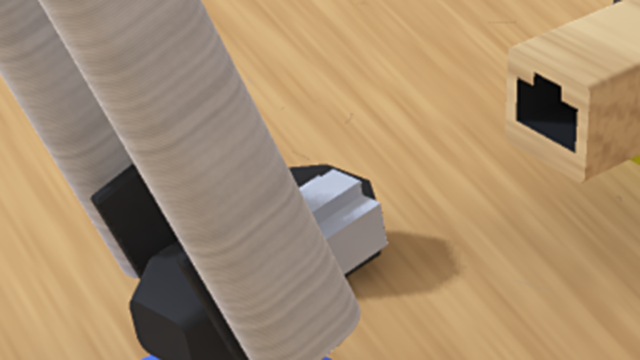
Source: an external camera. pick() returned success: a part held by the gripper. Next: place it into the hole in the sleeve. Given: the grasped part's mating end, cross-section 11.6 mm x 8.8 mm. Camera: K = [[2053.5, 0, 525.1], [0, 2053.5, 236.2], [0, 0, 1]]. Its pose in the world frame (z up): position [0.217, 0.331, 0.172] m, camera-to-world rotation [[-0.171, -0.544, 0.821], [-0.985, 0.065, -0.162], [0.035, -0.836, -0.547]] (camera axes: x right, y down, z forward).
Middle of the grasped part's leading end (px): (354, 209)
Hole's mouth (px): (546, 114)
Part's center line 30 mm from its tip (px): (180, 324)
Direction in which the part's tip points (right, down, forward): [0.66, -0.48, 0.58]
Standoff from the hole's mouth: 35.2 mm
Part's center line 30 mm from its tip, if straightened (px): (165, 295)
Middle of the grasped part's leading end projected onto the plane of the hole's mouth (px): (545, 121)
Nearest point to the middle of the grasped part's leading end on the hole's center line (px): (354, 201)
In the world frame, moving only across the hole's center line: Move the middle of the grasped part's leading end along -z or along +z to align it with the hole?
+z
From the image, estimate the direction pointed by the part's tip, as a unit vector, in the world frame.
[0.62, -0.77, 0.11]
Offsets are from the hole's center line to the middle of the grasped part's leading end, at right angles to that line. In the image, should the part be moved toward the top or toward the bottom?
Top
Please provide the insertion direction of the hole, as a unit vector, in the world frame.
[0.56, -0.83, 0.00]
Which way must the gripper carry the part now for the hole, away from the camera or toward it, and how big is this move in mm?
Toward the camera, 0.7 mm.
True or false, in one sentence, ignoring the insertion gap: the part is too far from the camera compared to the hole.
True, it is too far from the camera.
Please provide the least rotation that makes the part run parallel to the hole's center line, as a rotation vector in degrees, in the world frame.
[5, 3, -5]
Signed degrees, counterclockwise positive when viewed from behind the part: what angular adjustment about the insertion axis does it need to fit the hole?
-4
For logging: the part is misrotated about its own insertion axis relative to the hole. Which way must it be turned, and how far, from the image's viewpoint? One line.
clockwise 4 degrees
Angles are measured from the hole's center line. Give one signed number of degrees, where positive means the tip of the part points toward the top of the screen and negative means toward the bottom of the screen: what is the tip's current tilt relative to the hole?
8
